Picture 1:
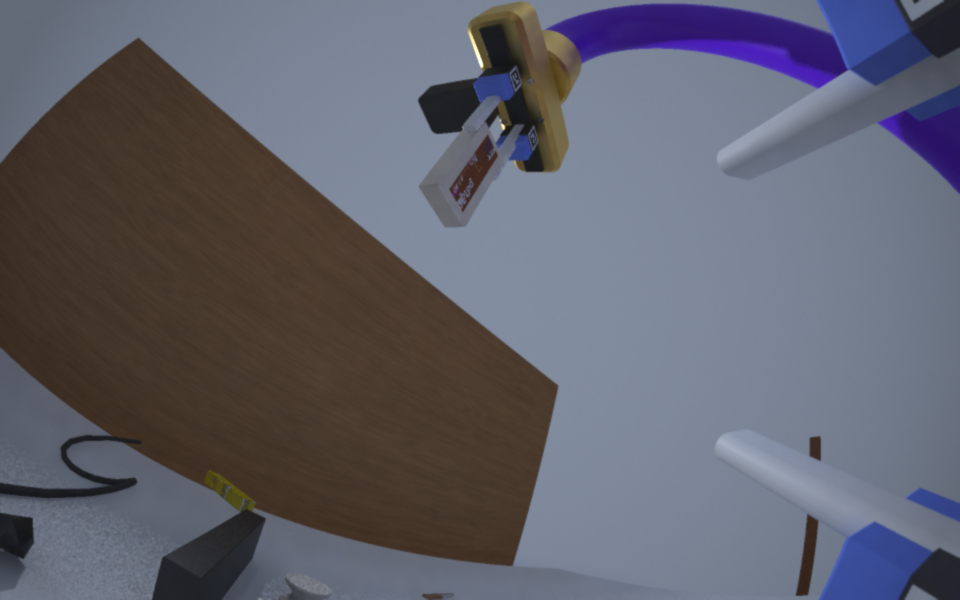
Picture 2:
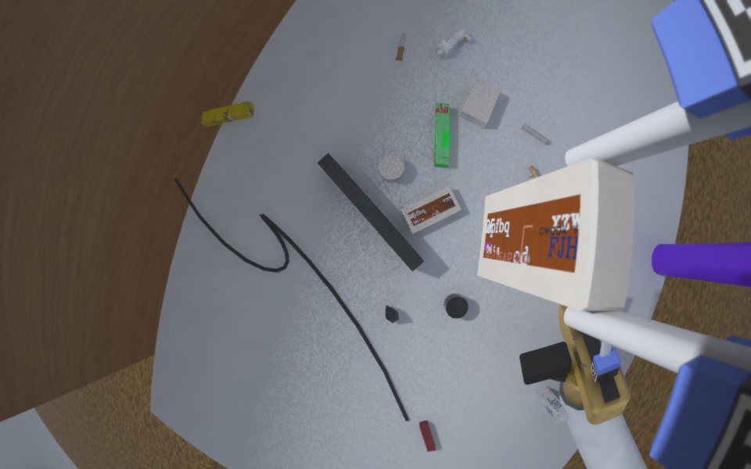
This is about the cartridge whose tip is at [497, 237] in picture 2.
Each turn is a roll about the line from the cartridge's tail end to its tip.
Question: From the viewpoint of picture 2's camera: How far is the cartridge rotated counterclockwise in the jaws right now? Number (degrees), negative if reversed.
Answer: -6.0
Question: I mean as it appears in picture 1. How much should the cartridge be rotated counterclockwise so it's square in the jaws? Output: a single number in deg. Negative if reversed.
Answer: -6.0
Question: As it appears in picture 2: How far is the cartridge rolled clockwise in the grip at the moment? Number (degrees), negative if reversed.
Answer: 6.0
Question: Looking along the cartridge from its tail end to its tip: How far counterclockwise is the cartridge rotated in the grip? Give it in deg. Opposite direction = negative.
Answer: -6.0
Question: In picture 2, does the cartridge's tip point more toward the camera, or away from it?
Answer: Away
